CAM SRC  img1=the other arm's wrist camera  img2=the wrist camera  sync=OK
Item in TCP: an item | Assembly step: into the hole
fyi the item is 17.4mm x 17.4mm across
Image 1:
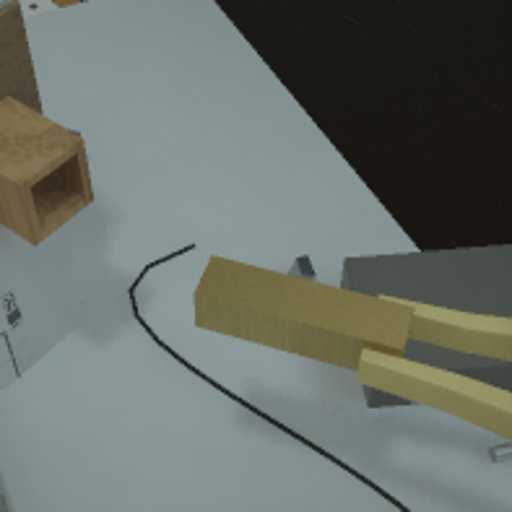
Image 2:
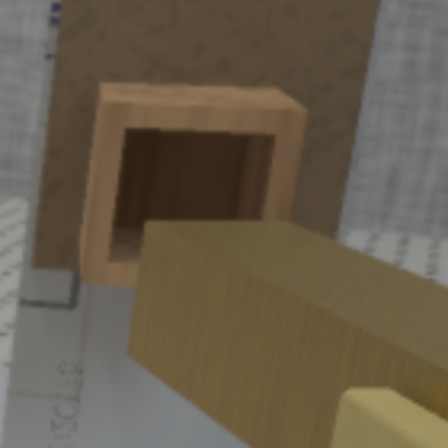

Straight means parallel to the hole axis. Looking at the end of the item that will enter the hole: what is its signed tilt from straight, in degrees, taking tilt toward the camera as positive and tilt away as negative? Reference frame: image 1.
12°
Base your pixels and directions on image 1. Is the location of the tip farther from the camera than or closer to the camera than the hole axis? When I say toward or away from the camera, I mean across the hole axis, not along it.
Closer
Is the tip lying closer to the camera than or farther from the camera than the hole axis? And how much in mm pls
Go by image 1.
Closer, 1.4 mm
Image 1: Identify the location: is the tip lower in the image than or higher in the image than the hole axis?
Lower
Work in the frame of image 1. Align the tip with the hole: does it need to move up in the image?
Yes
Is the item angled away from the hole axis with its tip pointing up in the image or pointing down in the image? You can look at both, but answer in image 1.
Down
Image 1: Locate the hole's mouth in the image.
[59, 193]
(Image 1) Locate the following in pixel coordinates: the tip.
[203, 290]
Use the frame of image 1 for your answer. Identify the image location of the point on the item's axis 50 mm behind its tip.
[350, 330]
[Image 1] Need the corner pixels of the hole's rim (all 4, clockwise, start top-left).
[30, 187], [77, 152], [85, 198], [41, 233]
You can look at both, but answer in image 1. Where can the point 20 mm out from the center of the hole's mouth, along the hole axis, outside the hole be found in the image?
[97, 217]
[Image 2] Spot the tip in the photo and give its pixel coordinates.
[203, 288]
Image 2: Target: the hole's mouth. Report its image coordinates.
[189, 200]
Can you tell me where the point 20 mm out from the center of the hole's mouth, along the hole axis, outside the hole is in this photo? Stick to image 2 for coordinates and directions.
[197, 219]
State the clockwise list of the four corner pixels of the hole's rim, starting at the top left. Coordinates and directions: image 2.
[125, 127], [276, 134], [253, 273], [107, 262]
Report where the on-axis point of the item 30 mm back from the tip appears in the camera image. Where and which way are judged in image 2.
[329, 358]
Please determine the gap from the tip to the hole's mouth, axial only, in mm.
72.0 mm
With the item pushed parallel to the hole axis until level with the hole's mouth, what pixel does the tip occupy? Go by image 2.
[171, 199]
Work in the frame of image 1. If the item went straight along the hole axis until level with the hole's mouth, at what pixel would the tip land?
[53, 197]
